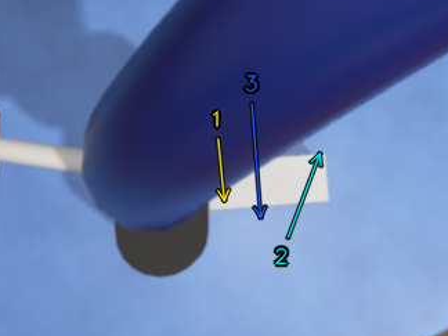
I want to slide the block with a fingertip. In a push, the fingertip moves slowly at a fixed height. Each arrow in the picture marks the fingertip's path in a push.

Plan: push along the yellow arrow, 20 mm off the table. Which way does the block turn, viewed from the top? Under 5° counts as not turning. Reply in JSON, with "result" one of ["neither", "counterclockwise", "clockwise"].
{"result": "counterclockwise"}
